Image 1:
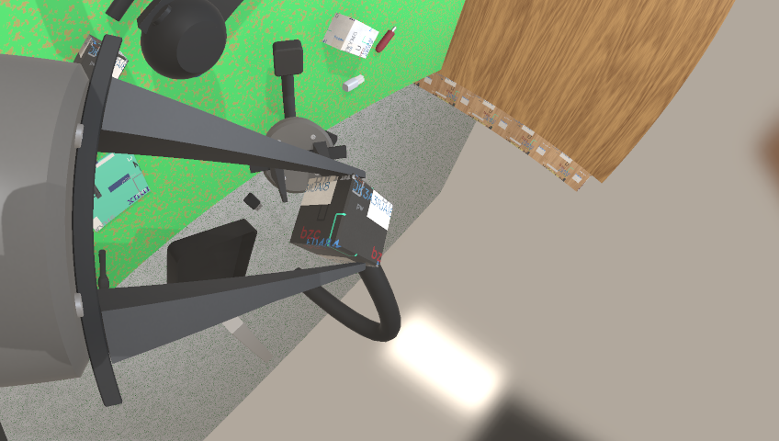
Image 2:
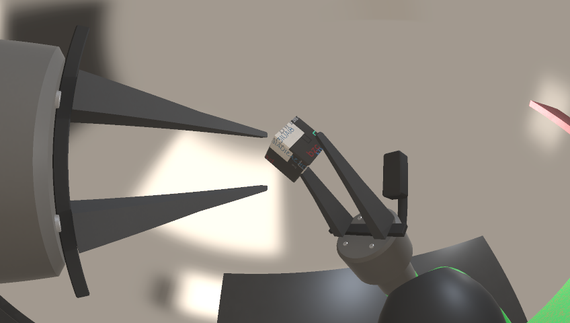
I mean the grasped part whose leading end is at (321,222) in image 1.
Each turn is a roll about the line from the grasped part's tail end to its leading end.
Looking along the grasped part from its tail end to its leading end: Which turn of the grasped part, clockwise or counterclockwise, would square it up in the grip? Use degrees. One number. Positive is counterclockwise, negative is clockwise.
+22
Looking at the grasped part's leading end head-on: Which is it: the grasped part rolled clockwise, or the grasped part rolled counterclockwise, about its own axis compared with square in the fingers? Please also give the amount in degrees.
22 degrees counterclockwise
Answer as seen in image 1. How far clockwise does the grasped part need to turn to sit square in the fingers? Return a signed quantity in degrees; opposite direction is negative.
-22
